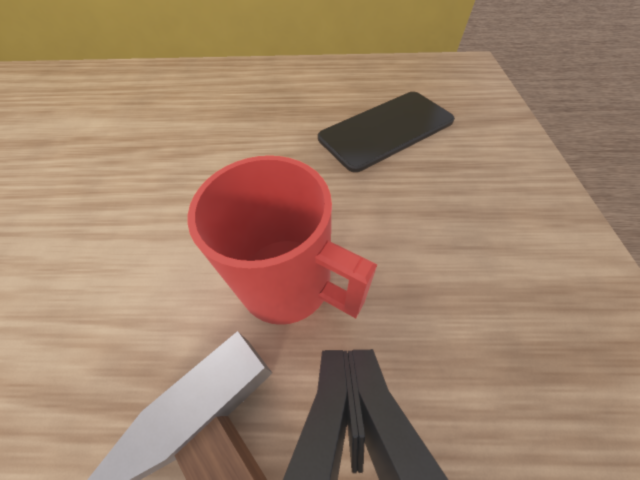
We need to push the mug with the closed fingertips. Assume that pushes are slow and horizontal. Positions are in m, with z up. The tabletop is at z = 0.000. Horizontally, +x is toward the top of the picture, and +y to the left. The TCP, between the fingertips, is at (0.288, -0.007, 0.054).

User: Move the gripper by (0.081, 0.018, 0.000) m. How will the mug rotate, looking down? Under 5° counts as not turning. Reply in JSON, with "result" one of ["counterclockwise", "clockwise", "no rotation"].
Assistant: {"result": "counterclockwise"}

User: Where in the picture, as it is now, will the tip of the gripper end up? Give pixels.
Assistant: (311, 225)

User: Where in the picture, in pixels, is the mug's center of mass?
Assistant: (284, 258)

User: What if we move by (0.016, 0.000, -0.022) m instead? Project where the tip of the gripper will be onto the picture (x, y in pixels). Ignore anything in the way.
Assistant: (343, 340)

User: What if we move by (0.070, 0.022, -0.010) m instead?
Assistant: (306, 249)
